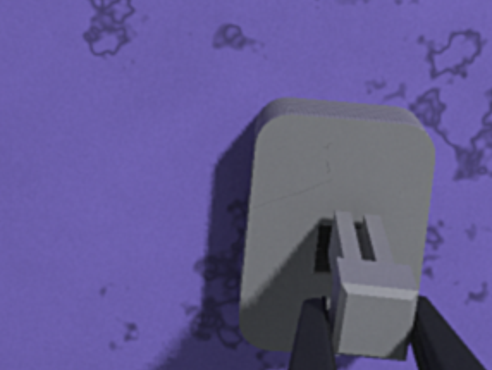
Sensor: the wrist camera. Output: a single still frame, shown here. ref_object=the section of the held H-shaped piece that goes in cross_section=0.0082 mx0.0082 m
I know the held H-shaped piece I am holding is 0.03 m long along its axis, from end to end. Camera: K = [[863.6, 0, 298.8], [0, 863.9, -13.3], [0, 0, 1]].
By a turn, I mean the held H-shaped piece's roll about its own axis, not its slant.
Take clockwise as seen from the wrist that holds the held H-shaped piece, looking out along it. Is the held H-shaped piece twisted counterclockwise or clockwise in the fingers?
Clockwise
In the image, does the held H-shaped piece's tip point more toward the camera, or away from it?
Away
